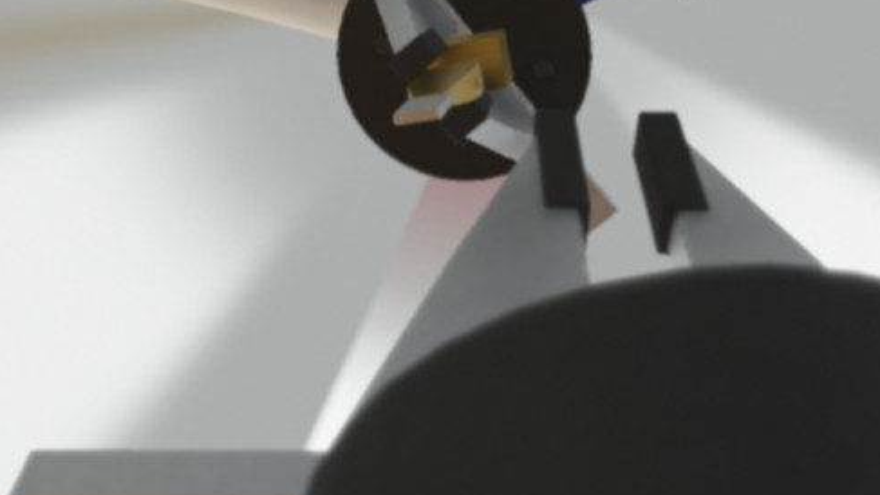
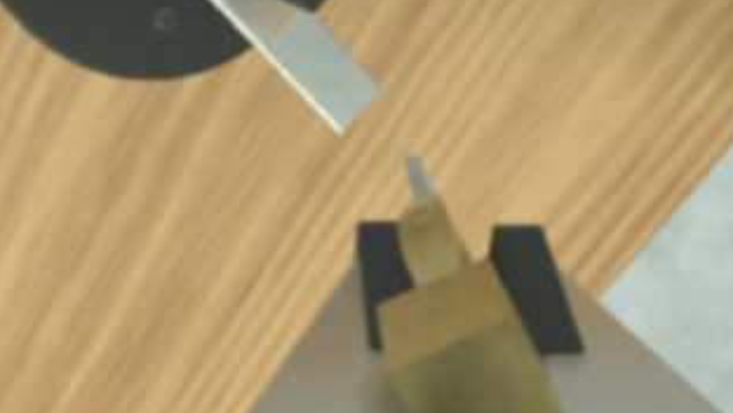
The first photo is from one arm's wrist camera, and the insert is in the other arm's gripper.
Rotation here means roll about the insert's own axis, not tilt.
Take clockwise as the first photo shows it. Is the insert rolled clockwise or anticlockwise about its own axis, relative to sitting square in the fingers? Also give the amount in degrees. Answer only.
29 deg clockwise
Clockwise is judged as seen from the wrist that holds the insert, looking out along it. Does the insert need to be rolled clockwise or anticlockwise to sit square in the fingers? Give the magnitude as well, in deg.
29 deg clockwise
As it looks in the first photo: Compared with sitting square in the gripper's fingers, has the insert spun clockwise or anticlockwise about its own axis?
clockwise
